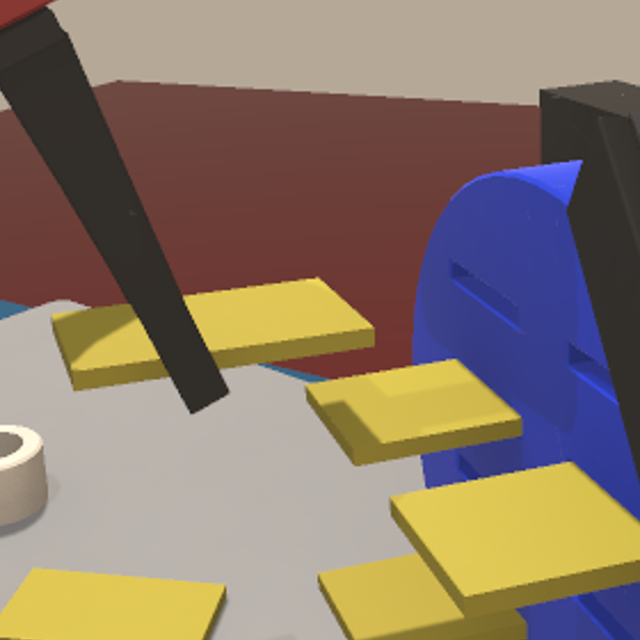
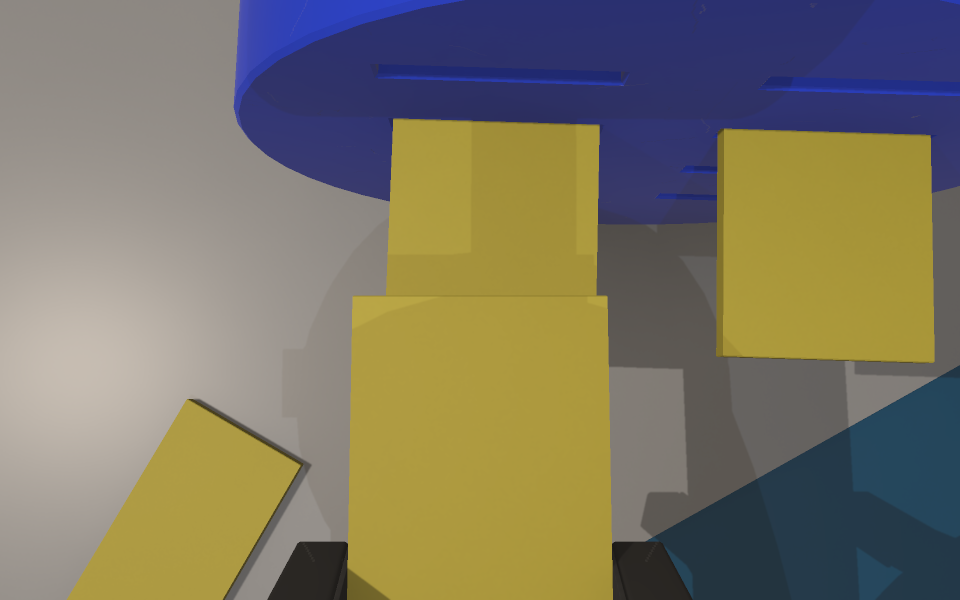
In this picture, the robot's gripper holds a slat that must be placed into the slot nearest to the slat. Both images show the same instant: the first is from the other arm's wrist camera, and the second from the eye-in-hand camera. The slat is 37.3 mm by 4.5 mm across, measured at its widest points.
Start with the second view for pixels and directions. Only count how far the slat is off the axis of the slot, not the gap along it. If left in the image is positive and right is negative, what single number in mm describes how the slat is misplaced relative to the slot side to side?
+2 mm

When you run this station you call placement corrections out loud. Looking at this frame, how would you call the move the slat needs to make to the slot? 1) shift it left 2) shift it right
2

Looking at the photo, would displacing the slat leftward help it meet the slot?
No

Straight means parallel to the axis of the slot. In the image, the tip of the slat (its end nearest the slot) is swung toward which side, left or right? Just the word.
left

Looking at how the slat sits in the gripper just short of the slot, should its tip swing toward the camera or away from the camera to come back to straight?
Its tip should swing 1.6° toward the camera.

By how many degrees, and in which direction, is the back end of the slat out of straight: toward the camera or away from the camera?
1.6°, toward the camera
